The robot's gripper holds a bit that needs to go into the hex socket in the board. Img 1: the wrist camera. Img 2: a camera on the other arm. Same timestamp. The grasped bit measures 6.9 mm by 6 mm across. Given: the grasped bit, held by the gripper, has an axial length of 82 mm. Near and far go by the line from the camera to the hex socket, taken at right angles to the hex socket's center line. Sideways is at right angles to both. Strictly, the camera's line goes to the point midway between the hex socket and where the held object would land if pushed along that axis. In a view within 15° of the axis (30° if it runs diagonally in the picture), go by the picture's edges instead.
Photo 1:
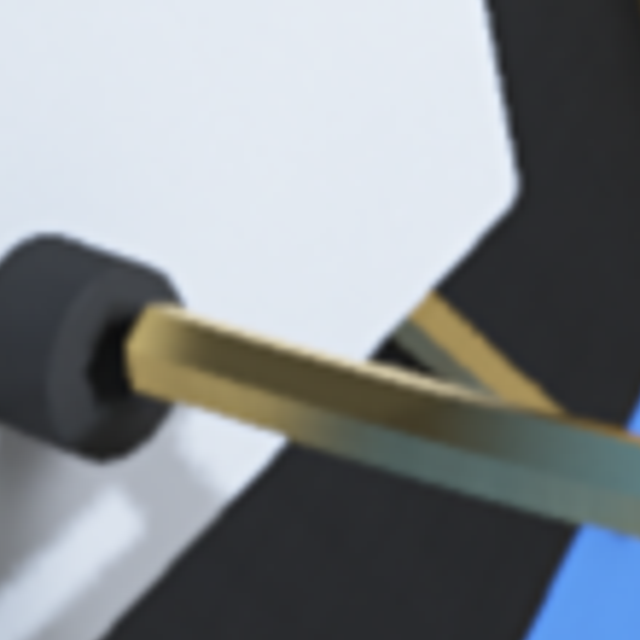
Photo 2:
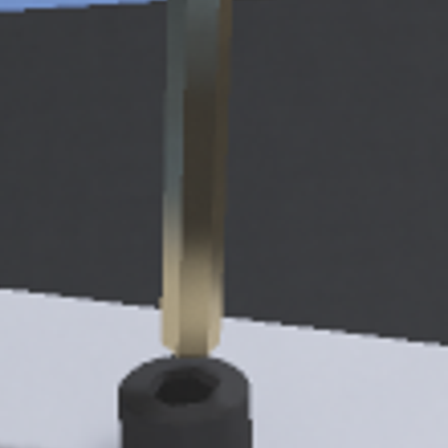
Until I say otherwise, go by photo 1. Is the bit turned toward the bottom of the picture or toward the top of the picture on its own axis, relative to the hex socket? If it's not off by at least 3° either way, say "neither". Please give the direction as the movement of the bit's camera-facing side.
Up

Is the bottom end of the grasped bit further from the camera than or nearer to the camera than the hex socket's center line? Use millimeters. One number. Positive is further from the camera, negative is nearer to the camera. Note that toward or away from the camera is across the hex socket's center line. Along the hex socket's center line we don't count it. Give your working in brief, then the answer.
Photo 1: leading end at (150,345), hex socket at (125,365)
Photo 2: leading end at (190,345), hex socket at (183,386)
Let g be the gap along the axis, d the offset away from photo 1's camera, and s the offset downward in photo 1
s ≈ -2.0 mm
In photo 1 it looks 1.3 mm out along the axis: 0.77 g + 0.64 d + 0.01 s = 1.3
In photo 2 it looks 4.8 mm out along the axis: 0.85 g - 0.49 d - 0.18 s = 4.8
Solving: g = 3.8 mm, d = -2.5 mm
So: -2.5

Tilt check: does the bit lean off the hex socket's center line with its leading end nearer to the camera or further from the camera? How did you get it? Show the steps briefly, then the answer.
Leading end at (150,345)
30 mm back along its center line: (524,456)
If it were straight, that would be at (504,465)
The difference has a component of 18.1 px further from the camera
At about 7.52 px/mm, that's 18.1 / 7.52 = 2.4 mm
Its rear end leans asin(2.4 / 30) = 5° that way, so its leading end points nearer to the camera
So: Nearer

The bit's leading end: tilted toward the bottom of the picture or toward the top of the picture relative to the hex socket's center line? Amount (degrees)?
2° down
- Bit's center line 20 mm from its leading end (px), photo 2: (194,198)
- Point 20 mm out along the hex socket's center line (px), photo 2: (176,236)
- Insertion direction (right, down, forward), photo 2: [0.10, 0.85, 0.52]
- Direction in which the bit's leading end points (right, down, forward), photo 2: [0.05, 0.81, 0.58]
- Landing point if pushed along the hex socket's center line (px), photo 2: (191,372)
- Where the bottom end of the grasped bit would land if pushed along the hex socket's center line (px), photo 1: (112,331)

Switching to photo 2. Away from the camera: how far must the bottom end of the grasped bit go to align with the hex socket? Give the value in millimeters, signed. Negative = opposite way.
-3.1

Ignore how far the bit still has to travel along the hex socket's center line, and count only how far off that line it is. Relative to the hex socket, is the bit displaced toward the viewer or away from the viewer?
Away from the viewer

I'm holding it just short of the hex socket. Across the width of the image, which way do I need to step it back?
To the left.
